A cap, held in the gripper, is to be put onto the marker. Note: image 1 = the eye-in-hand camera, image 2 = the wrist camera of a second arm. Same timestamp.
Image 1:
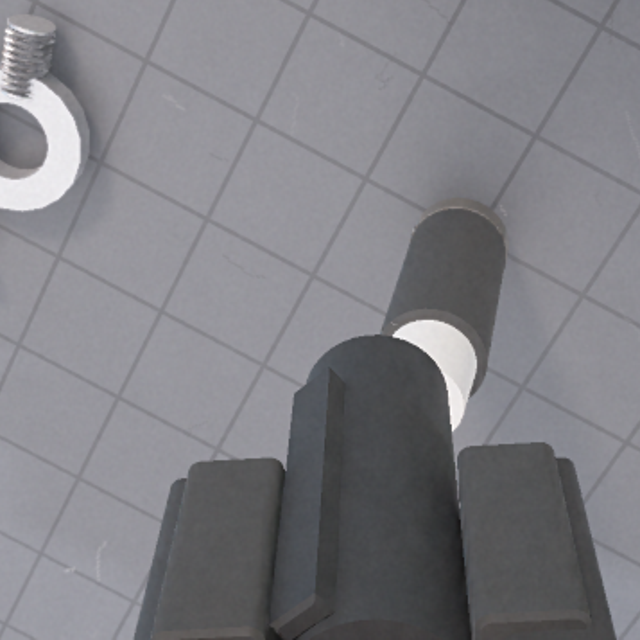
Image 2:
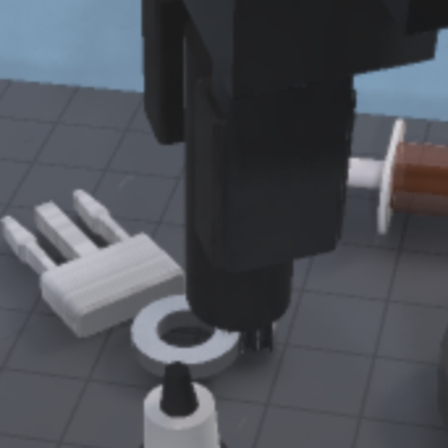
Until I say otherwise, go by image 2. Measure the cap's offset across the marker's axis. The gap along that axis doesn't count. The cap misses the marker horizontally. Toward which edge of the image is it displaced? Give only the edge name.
right

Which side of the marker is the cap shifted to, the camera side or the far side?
The far side, 5 mm.

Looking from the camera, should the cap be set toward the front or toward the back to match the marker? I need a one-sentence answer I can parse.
It should be set toward the front.

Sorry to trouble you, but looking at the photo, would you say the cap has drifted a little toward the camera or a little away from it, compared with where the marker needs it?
away

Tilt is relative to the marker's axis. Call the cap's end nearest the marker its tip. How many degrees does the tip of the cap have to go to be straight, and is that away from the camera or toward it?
9°, toward the camera
